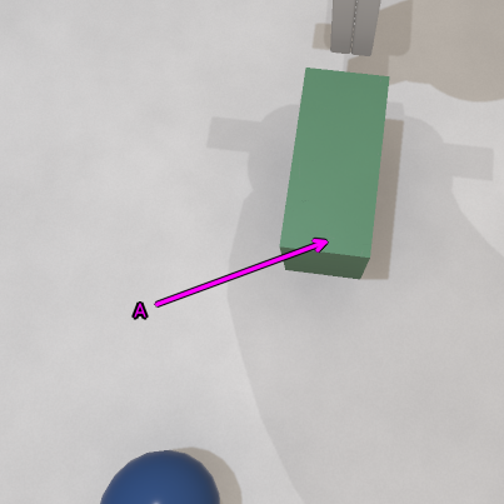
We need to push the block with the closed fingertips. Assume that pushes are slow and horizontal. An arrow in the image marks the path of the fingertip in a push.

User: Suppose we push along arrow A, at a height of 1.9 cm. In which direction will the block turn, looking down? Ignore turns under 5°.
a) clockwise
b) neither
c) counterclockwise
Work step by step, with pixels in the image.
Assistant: The push goes from (157, 304) to (325, 241).
In the image, it goes mostly right.
The center of mass is at (334, 179).
The push's line passes below the center of mass.
Pushing right, below the center of mass, turns it counterclockwise.
Answer: c
